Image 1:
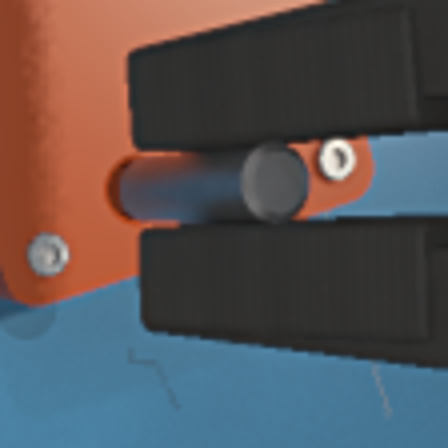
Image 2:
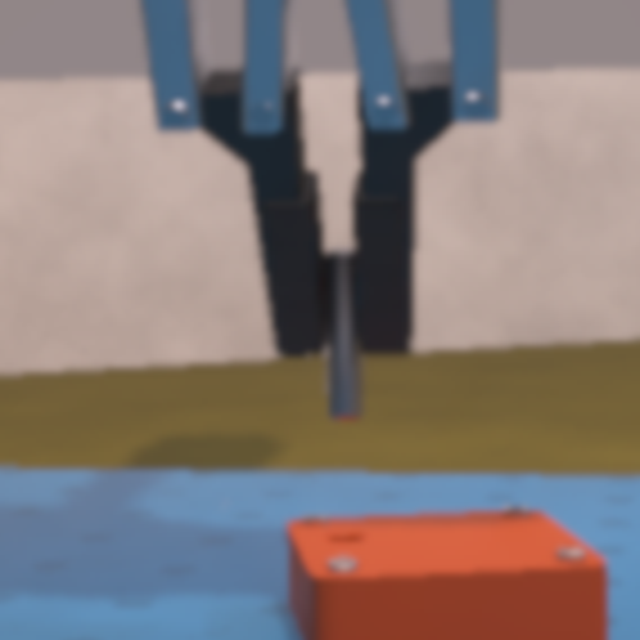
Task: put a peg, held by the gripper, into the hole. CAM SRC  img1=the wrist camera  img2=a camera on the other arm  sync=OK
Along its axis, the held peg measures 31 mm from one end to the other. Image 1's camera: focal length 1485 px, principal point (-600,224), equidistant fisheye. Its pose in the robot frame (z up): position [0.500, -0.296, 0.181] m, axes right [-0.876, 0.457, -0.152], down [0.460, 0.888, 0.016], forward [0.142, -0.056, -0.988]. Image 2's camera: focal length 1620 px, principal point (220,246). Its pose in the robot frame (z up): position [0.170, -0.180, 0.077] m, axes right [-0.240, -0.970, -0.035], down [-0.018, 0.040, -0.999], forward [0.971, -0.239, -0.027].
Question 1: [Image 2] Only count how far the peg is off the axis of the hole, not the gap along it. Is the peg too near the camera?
No

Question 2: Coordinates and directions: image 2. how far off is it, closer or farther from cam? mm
farther, 6.3 mm

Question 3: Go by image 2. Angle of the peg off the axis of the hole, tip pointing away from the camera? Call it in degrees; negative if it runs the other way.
+1
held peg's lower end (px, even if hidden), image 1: (146,190)
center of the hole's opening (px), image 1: (136,190)
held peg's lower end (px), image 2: (346,418)
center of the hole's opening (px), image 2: (345,536)
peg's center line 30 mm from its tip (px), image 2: (342,256)
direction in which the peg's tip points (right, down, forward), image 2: [0.02, 1.00, 0.04]
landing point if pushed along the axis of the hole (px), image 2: (349,529)
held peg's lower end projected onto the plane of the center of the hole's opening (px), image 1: (85,191)
